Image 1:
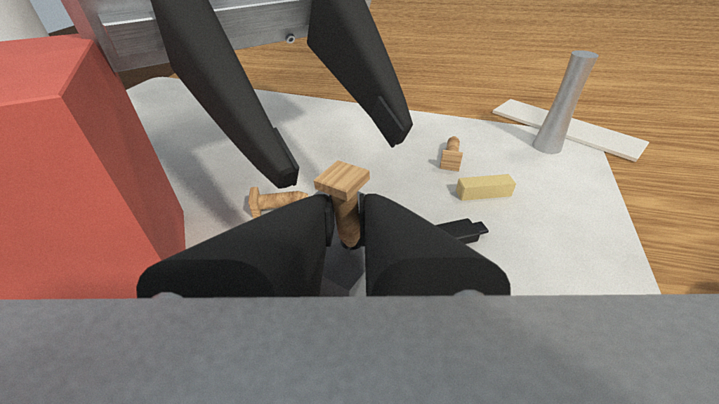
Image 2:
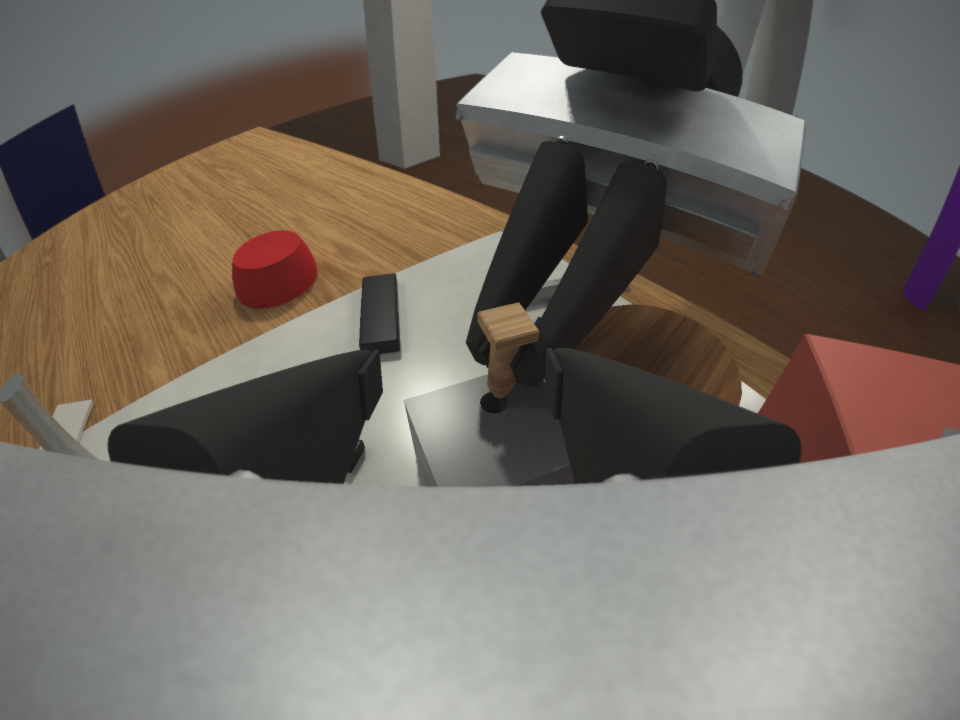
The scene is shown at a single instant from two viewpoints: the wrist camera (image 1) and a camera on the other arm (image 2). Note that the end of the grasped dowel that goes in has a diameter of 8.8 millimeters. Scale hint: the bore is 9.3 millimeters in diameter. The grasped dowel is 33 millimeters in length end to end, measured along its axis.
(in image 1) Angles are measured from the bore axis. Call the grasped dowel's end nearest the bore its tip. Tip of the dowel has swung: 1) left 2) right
2
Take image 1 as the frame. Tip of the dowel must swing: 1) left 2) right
1
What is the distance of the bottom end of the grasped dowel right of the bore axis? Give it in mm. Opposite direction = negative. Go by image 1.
-0.3
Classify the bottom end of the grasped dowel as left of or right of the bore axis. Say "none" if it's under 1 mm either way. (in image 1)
none
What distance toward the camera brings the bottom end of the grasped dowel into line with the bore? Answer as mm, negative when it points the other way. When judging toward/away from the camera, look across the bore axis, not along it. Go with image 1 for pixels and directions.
-2.8
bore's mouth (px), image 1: (351, 241)
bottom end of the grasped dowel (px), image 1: (351, 243)
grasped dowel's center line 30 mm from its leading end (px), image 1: (342, 181)
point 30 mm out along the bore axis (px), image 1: (349, 180)
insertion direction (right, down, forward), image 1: [0.01, 0.76, 0.65]
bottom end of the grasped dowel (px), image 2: (499, 393)
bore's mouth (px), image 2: (494, 402)
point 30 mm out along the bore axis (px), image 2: (495, 334)
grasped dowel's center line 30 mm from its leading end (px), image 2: (507, 327)
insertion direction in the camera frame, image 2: [0.01, 0.70, 0.71]
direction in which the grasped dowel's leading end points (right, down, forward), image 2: [-0.05, 0.67, 0.74]
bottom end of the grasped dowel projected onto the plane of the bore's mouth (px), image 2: (499, 397)
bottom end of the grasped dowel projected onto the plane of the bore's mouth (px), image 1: (351, 246)
